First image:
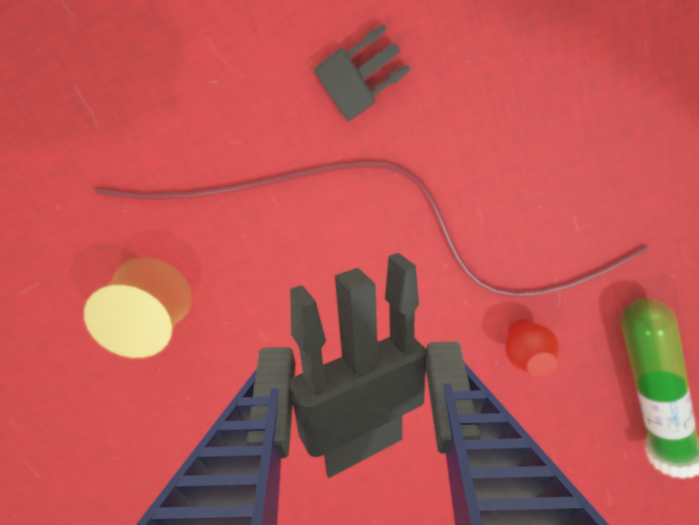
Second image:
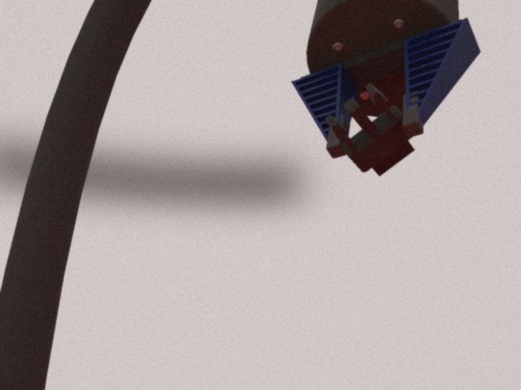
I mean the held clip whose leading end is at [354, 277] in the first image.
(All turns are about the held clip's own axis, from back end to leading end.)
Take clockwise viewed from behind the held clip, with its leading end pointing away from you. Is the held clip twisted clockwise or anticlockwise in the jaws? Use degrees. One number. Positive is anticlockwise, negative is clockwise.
-28

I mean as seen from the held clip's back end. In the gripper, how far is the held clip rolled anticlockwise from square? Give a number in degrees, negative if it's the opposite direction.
-28

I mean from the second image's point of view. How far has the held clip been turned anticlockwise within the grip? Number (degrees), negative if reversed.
28

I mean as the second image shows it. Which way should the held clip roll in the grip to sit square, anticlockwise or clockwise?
Clockwise
